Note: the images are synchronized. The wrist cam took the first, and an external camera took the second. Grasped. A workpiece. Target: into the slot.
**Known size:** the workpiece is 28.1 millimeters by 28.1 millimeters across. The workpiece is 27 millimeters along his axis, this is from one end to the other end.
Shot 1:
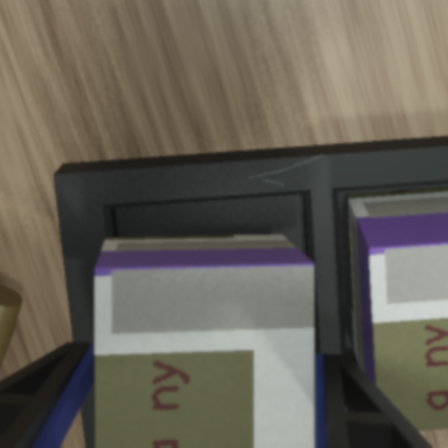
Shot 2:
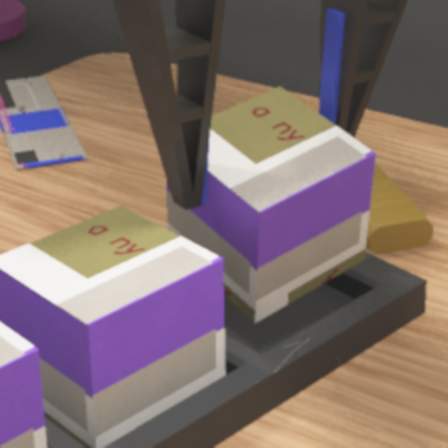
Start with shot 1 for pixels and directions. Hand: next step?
Swing the workpiece's rear end 5° left and 12° farther from the camera, pivoting on its leading end. Roll it 5° counterclockwise, as seen from its rear end. Move the workpiece 0.27 cm right and 0.30 cm closer to the camera. Then guide it straight in.
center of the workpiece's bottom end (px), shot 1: x=195, y=324
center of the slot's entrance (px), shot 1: x=215, y=295
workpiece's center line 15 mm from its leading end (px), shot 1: x=200, y=350
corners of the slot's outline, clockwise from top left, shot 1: x=109, y=210, x=305, y=195, x=316, y=376, x=128, y=390
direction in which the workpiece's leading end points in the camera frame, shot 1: [-0.12, 0.01, 0.99]
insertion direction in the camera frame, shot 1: [-0.01, -0.18, 0.98]
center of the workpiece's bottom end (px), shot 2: x=265, y=251
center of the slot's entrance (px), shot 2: x=262, y=284
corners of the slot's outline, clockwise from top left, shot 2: x=149, y=285, x=264, y=230, x=375, y=283, x=261, y=350
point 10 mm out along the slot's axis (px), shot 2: x=262, y=240
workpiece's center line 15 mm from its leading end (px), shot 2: x=268, y=193
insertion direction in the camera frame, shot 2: [-0.01, 0.94, 0.35]
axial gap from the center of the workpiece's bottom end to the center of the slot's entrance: 0.52 cm
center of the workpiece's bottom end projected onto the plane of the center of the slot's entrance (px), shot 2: x=265, y=274
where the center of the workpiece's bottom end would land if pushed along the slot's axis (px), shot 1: x=196, y=310
